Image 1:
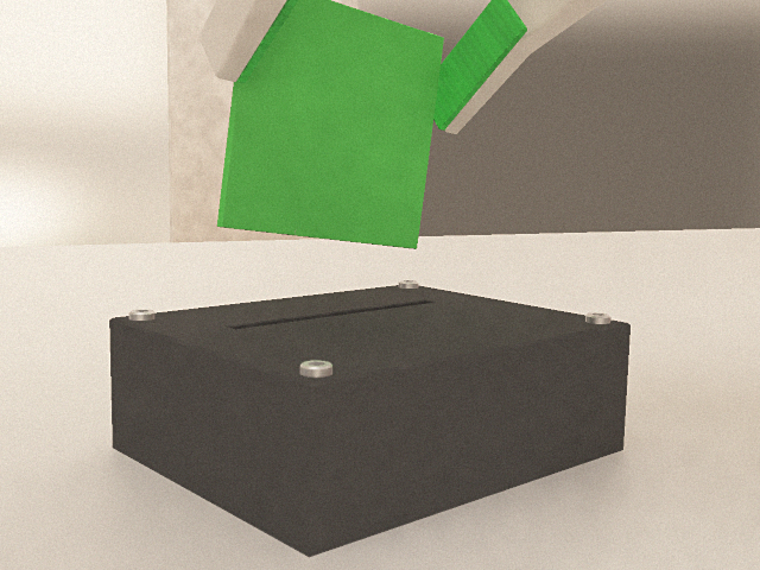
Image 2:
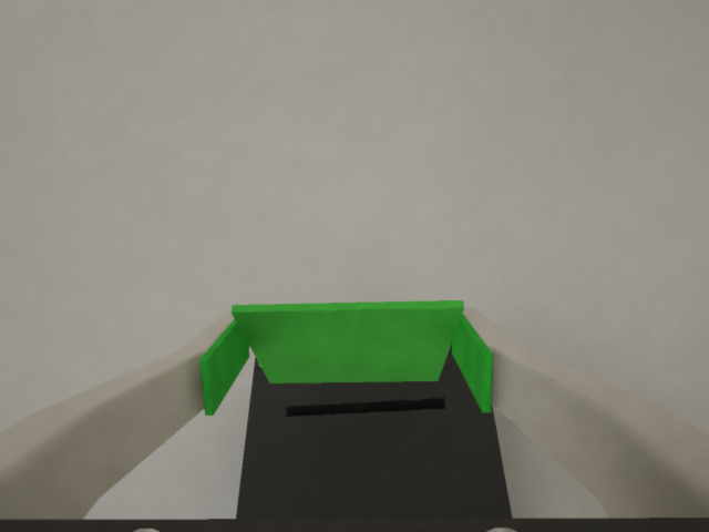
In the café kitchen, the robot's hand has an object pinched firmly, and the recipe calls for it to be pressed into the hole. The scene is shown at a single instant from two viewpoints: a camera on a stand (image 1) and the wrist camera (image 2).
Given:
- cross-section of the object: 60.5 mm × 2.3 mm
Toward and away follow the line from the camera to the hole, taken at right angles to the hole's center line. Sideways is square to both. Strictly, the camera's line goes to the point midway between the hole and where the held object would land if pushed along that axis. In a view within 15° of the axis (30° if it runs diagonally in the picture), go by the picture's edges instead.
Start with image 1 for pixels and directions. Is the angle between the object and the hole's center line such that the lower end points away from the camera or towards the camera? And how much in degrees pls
Towards, 5°
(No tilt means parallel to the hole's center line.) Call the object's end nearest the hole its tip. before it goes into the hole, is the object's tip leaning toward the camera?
yes
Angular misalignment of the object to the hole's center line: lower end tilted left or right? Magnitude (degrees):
Left, 6°
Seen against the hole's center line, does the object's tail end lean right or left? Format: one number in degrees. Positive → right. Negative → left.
6
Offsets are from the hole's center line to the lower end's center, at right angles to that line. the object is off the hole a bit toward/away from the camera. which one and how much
away, 3 mm
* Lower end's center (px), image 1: (325, 239)
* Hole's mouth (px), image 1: (339, 313)
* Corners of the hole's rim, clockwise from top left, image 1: (226, 326), (425, 300), (436, 302), (235, 329)
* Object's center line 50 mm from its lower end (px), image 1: (350, 33)
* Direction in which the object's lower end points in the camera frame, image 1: [-0.13, 0.99, 0.06]
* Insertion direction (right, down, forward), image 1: [-0.02, 0.99, 0.15]
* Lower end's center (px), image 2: (353, 379)
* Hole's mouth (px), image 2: (363, 407)
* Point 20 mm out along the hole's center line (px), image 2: (354, 390)
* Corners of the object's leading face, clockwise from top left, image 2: (271, 377), (436, 374), (436, 381), (271, 383)
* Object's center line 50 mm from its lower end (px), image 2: (347, 316)
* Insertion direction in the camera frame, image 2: [0.18, 0.55, 0.82]
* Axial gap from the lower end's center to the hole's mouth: 1.8 cm
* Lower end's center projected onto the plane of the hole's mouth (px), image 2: (361, 394)
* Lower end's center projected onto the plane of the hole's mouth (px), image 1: (324, 310)
